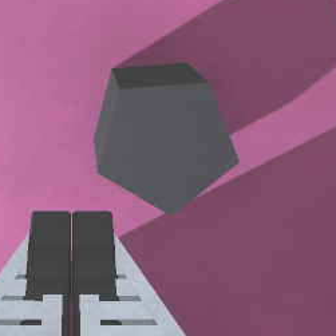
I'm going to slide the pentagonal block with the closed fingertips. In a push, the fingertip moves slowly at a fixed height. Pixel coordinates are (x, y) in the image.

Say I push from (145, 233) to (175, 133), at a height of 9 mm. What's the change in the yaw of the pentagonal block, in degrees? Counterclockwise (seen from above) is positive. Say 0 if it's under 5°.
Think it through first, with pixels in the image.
In the image, it goes mostly up.
The center of mass is at (159, 129). Projected to the push's height, it's at (156, 123).
The push's line passes right of the center of mass.
Pushing up, right of the center of mass, turns it counterclockwise.
Answer: 29
